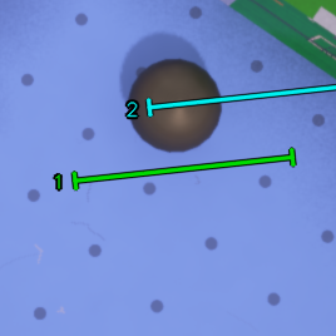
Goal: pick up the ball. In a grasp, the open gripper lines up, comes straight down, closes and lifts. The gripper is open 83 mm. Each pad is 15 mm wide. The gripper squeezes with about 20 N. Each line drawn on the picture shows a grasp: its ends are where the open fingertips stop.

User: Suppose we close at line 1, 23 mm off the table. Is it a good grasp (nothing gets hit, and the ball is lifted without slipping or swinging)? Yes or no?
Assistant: No
